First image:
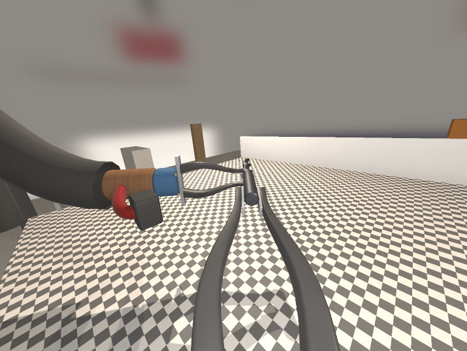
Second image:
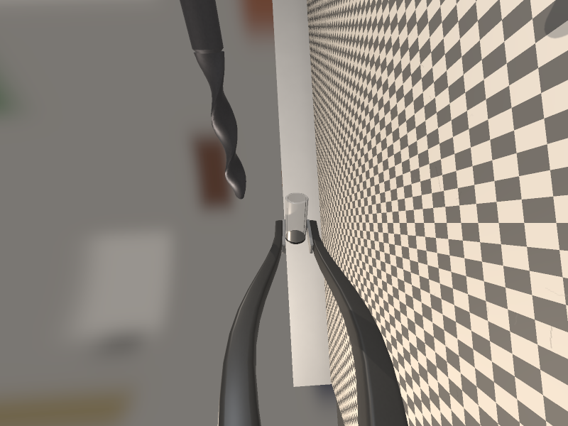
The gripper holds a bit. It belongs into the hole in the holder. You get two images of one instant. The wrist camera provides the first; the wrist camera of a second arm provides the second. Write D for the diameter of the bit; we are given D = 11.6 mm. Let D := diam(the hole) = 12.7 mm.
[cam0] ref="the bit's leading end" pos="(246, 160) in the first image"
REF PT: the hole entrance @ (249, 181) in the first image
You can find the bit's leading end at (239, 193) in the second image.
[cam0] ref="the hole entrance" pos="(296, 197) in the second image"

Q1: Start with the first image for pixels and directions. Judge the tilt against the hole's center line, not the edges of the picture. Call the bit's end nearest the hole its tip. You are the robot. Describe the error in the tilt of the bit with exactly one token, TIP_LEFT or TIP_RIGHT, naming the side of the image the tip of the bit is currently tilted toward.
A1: TIP_RIGHT
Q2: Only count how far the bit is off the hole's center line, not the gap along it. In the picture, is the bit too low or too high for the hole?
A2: It's too high in the picture.
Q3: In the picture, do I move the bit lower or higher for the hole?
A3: Move it lower in the picture.
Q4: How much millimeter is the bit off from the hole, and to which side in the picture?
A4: 8.0 mm to the left
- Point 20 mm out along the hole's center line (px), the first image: (252, 186)
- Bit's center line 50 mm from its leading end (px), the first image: (247, 170)
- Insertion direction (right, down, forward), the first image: [-0.16, -0.32, 0.93]
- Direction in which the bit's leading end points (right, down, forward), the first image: [0.04, -0.32, 0.95]
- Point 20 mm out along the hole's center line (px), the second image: (297, 169)
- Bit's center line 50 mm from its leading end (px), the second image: (220, 107)
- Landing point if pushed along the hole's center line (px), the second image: (240, 203)
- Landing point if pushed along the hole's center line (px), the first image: (245, 159)
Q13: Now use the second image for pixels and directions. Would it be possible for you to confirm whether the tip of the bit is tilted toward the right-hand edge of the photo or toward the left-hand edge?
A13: It is tilted toward the right-hand edge.
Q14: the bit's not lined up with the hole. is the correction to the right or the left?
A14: to the right
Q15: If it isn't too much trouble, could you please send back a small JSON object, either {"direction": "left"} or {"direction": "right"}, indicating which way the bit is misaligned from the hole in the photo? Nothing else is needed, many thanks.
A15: {"direction": "left"}
